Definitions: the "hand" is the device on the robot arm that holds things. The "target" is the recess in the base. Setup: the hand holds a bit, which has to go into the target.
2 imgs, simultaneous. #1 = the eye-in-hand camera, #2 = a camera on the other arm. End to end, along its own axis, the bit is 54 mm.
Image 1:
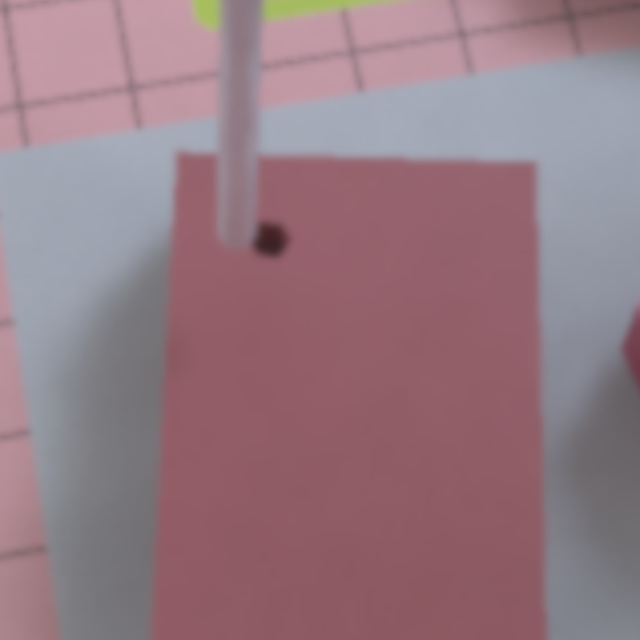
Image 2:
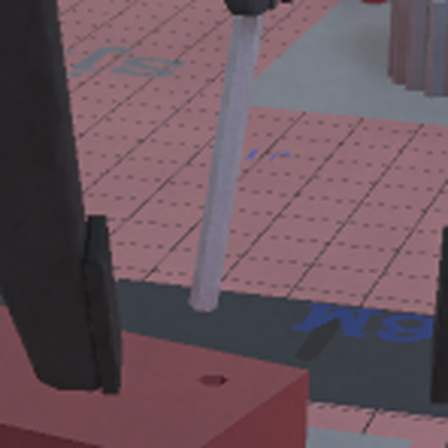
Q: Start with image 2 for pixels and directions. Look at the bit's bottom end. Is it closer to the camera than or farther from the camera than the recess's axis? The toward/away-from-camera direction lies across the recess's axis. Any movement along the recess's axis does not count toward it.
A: farther

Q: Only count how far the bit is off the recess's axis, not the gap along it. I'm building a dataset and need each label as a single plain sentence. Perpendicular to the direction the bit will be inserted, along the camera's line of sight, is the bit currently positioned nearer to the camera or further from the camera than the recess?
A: It is positioned further from the camera.

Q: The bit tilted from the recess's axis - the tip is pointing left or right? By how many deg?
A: 8 degrees left

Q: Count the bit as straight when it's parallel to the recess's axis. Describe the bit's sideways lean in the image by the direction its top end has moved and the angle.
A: Right, 8°

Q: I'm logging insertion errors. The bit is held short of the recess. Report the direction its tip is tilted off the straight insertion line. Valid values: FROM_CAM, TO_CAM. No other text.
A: FROM_CAM

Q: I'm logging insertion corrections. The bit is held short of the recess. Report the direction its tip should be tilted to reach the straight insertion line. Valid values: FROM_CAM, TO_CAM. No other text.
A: TO_CAM

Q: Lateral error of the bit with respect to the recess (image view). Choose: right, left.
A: Left

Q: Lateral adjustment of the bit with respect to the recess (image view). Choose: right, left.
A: Right

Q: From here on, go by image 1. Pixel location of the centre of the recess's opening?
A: [270, 239]

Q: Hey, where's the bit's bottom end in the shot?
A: [236, 235]

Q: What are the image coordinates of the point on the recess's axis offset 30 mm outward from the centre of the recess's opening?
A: [271, 114]

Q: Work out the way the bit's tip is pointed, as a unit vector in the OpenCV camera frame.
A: [-0.03, 0.56, 0.82]

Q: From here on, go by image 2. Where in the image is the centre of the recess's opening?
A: [212, 380]

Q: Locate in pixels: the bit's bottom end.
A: [202, 307]

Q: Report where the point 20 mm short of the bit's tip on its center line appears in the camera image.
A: [224, 173]

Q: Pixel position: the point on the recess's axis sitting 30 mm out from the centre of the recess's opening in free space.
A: [216, 171]

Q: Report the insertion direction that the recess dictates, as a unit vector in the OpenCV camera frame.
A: [-0.04, 0.90, 0.44]

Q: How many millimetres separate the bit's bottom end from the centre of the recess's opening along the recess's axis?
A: 9.1 mm

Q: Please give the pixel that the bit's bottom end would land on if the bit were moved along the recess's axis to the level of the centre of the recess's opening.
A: [201, 368]

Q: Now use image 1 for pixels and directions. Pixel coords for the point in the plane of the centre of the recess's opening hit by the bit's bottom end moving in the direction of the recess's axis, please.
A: [237, 269]
